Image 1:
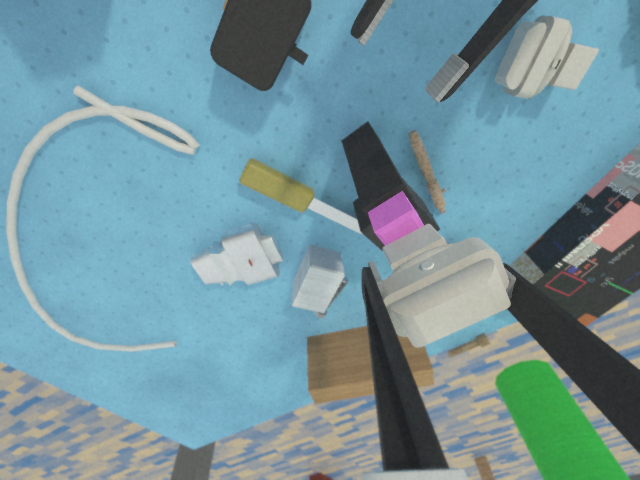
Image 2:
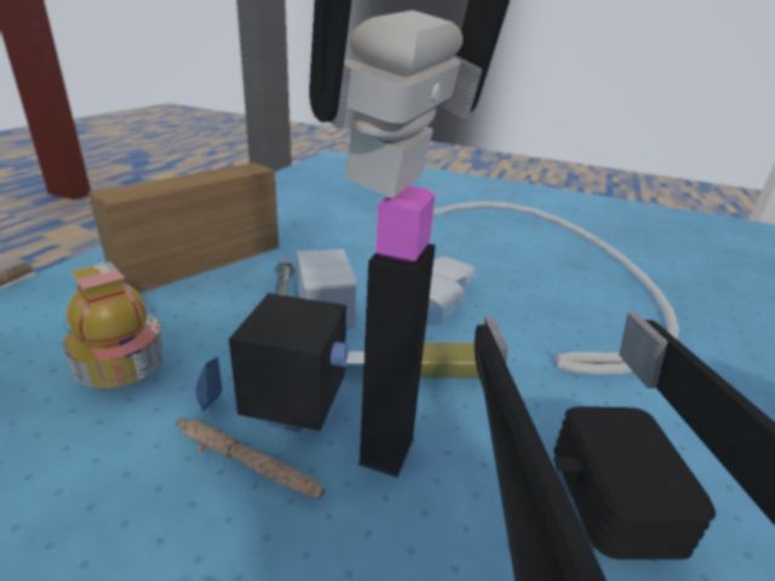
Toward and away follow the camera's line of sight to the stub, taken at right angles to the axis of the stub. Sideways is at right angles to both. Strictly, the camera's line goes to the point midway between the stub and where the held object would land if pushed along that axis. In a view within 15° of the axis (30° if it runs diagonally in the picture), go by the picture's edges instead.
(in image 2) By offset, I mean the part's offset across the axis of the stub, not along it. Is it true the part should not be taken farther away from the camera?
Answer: Yes

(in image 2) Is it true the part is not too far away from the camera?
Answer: No

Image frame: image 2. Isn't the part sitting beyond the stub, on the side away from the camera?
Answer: Yes

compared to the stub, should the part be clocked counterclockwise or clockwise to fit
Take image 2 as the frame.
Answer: counterclockwise

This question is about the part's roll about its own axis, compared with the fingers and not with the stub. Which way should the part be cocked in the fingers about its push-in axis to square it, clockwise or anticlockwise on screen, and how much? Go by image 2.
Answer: clockwise, 29°

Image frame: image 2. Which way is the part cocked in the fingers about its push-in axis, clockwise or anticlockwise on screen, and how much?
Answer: anticlockwise, 29°

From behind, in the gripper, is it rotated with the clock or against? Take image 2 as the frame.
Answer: against

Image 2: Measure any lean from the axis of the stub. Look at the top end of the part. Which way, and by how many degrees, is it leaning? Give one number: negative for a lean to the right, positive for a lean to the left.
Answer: -7°

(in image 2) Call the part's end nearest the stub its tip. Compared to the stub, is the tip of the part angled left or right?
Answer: Left.

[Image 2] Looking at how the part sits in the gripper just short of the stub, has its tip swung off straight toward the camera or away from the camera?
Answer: Its tip has swung 10° away from the camera.

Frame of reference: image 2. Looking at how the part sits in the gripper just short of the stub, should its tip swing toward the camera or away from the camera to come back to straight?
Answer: Its tip should swing 10° toward the camera.

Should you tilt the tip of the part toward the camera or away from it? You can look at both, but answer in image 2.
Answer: toward

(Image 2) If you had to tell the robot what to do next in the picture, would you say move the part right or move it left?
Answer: I'd say move it right.

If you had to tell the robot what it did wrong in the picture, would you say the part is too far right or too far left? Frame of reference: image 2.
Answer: I'd say it's too far left.
